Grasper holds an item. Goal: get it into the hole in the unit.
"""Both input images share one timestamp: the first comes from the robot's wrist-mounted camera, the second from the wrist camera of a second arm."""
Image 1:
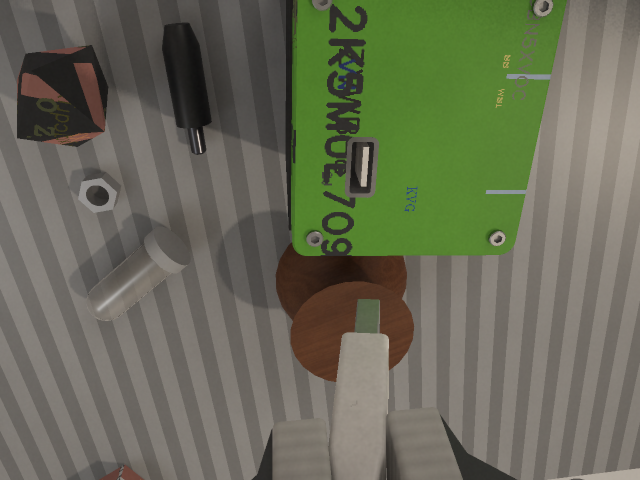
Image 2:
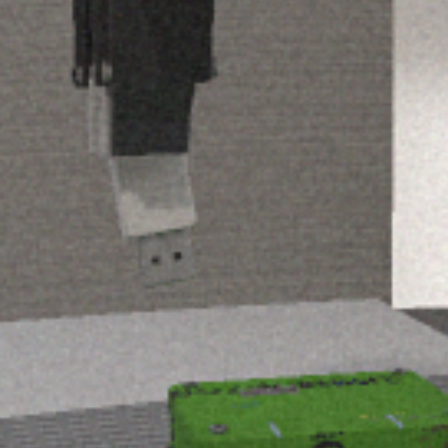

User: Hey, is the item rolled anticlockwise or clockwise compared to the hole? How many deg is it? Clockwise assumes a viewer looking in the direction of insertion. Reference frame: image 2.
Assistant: 5° anticlockwise
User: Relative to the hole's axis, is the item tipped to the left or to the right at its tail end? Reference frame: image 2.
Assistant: Left
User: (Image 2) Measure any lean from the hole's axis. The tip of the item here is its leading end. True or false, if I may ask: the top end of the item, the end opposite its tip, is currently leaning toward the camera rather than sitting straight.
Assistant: False
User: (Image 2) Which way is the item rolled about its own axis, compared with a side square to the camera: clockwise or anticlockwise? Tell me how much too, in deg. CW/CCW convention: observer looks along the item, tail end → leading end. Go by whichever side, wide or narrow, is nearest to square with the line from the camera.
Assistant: Can't tell exactly from this view: somewhere between 2° clockwise and 29° anticlockwise. I'd look again from closer, or from another side.
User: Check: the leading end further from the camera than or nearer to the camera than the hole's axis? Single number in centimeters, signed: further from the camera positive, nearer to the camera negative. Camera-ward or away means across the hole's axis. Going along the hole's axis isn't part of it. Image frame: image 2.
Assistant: -0.28
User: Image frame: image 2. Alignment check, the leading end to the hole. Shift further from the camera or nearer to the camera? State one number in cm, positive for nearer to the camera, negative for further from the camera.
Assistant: -0.28
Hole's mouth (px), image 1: [361, 168]
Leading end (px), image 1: [369, 320]
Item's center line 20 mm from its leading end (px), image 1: [363, 397]
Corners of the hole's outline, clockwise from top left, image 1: [352, 141], [374, 142], [370, 193], [349, 193]
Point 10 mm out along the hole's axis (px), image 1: [367, 183]
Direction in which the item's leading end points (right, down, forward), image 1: [0.12, -0.56, 0.82]
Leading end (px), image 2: [169, 283]
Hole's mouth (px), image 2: [269, 391]
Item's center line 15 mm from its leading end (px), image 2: [158, 220]
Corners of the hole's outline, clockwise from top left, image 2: [242, 390], [292, 387], [296, 392], [245, 395]
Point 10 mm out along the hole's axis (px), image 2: [268, 350]
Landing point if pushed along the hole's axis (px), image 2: [173, 397]
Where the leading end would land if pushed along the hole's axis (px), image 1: [352, 256]
